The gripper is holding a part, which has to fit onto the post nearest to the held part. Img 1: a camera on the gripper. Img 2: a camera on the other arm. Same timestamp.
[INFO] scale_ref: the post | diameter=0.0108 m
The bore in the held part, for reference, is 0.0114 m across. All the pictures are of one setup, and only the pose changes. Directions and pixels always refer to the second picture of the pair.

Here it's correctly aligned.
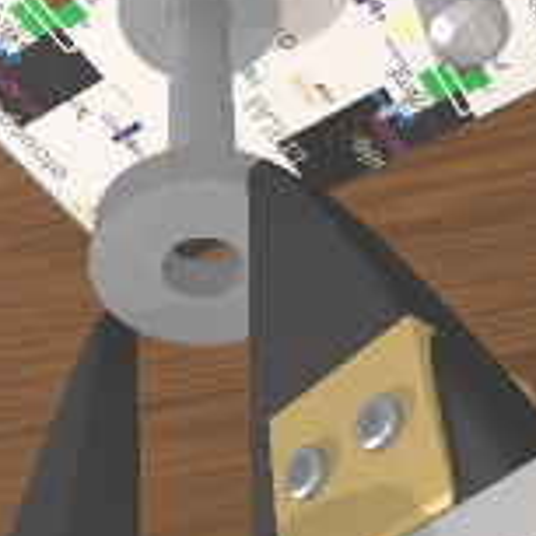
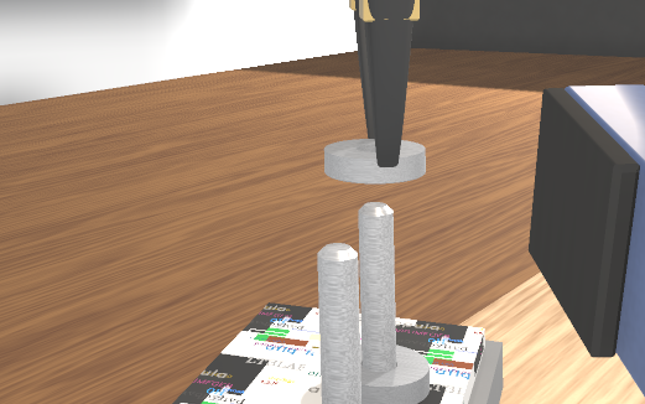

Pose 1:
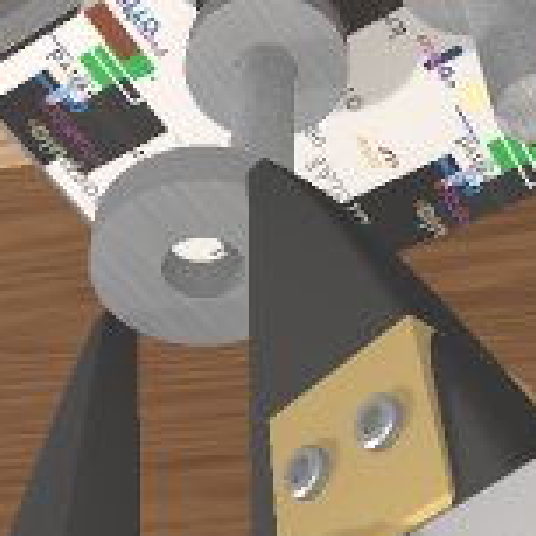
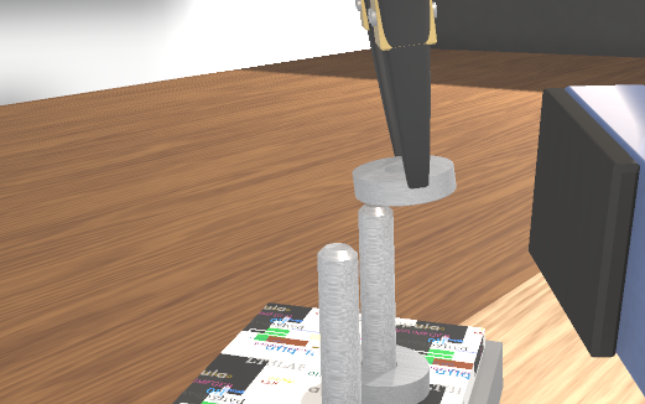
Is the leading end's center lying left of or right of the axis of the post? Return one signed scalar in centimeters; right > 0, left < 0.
0.92
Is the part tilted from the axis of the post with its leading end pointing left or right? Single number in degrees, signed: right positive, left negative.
6
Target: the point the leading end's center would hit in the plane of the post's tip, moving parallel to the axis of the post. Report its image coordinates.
[405, 204]

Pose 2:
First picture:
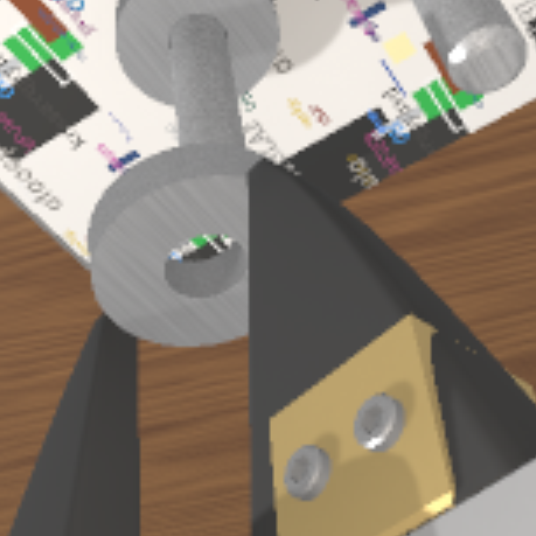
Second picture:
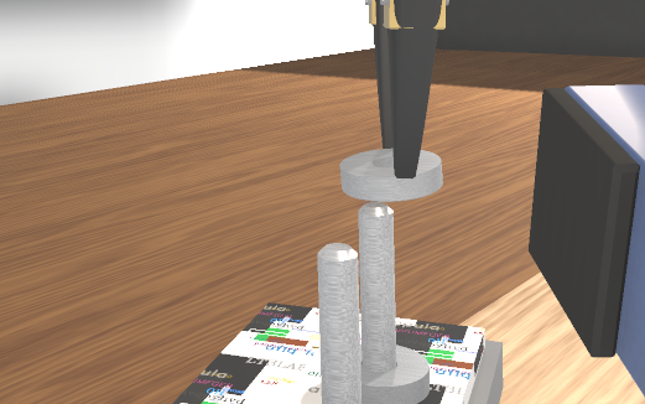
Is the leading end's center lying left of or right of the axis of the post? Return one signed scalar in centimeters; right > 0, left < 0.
0.51
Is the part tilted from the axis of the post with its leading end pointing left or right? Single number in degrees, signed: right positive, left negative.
3
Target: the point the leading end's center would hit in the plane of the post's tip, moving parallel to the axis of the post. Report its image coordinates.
[392, 204]

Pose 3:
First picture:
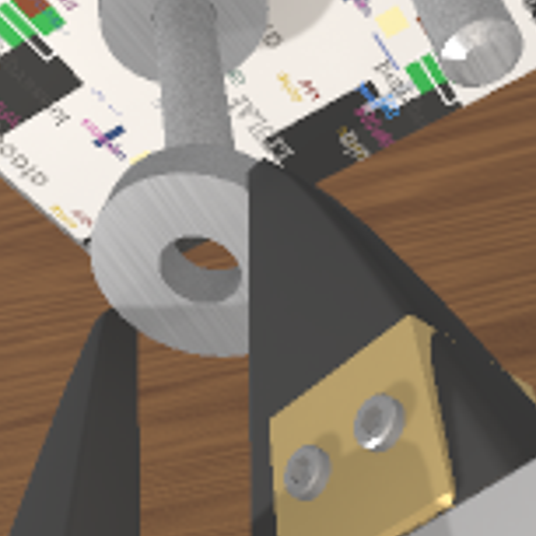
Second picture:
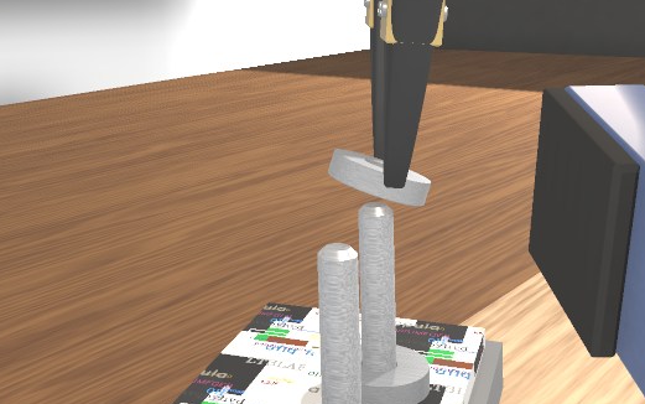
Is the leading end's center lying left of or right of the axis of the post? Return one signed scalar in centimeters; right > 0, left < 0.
0.00
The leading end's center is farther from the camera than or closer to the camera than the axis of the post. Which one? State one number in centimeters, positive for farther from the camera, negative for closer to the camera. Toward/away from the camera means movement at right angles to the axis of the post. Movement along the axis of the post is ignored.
-0.01
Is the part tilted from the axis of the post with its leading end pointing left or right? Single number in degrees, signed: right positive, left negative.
-19
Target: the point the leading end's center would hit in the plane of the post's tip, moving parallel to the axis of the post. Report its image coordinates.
[375, 204]

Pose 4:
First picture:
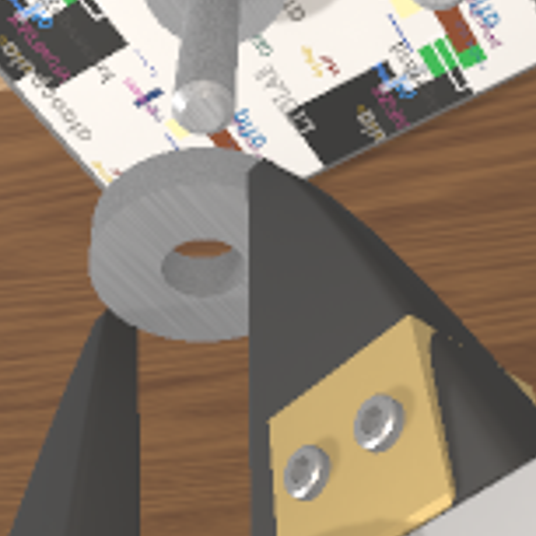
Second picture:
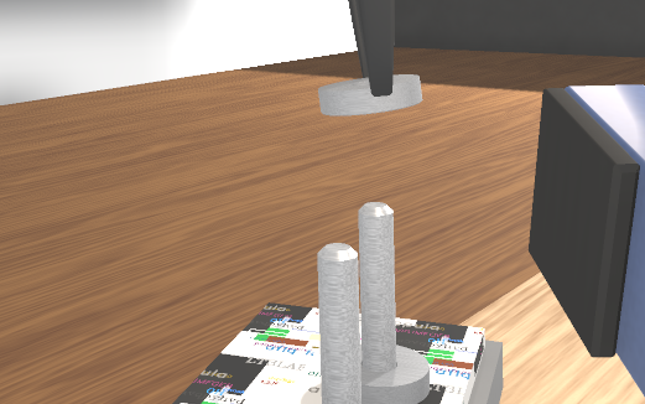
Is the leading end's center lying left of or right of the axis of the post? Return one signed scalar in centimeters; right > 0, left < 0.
-0.05
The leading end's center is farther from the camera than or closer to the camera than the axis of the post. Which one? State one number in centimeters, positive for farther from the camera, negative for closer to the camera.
-0.16
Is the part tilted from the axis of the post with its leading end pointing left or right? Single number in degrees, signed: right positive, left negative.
6
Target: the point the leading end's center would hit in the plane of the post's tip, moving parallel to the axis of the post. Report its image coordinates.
[373, 206]

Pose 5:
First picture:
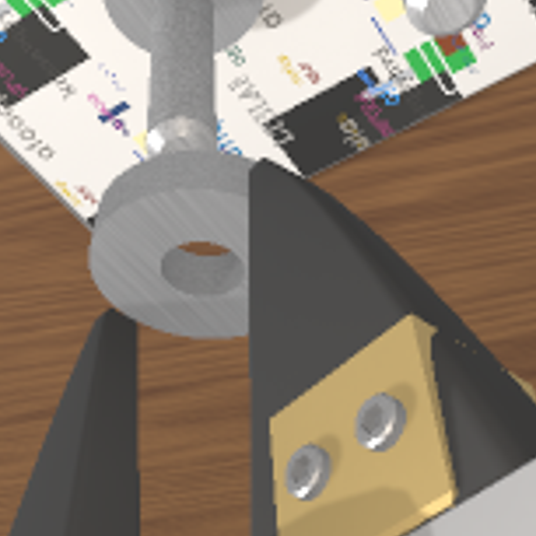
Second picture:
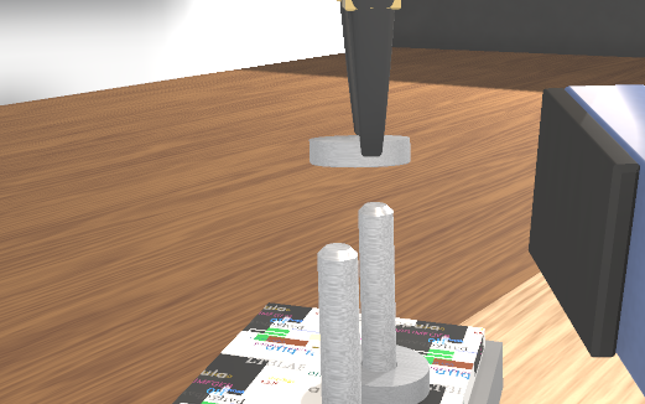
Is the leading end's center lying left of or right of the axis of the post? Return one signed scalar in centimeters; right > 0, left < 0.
-0.45
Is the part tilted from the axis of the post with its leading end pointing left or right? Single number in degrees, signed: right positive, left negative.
0
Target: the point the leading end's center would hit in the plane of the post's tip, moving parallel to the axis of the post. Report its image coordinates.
[360, 205]
